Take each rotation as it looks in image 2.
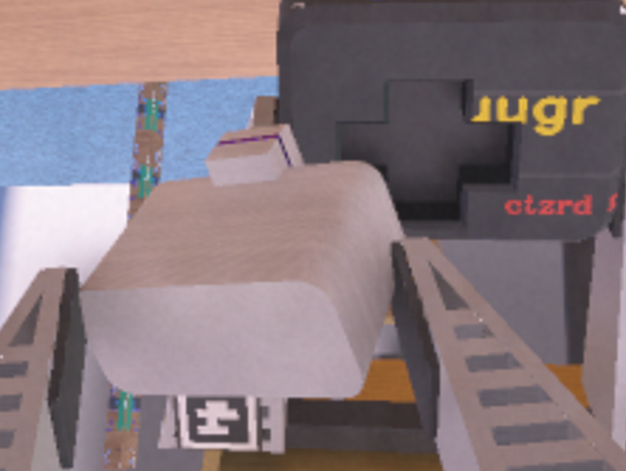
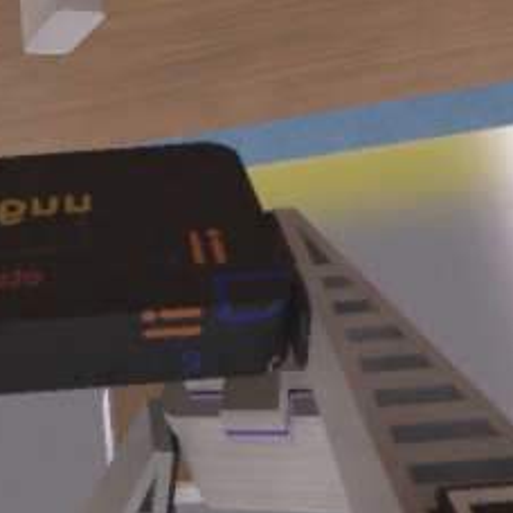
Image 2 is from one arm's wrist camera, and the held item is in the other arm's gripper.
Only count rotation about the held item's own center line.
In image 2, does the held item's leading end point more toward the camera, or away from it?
Toward
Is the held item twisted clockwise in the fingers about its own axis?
Yes
